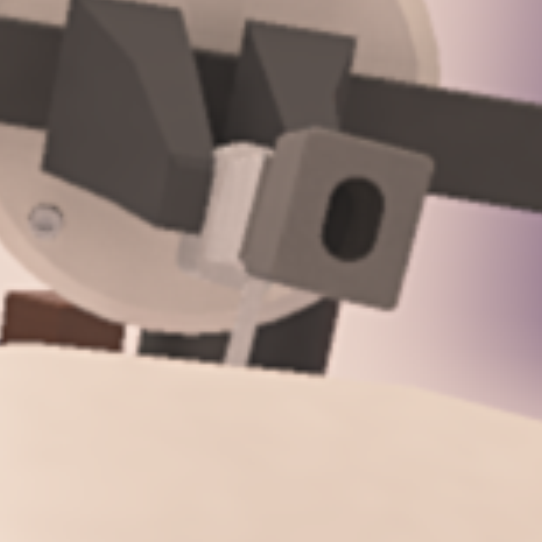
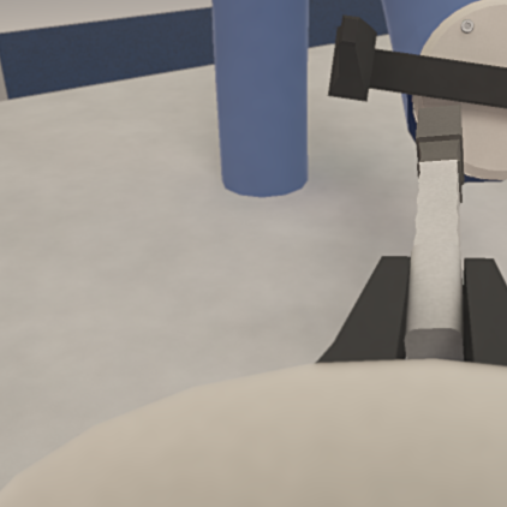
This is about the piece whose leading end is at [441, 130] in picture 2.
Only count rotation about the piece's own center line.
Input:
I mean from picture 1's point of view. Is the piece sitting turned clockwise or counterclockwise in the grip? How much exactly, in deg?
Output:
5° clockwise
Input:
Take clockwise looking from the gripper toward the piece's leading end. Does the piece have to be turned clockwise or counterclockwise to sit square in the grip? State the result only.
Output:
Clockwise
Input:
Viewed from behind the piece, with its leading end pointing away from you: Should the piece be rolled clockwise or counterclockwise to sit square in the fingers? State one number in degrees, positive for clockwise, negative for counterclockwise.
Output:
5
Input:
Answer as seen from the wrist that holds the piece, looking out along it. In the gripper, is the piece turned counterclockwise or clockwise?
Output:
Counterclockwise
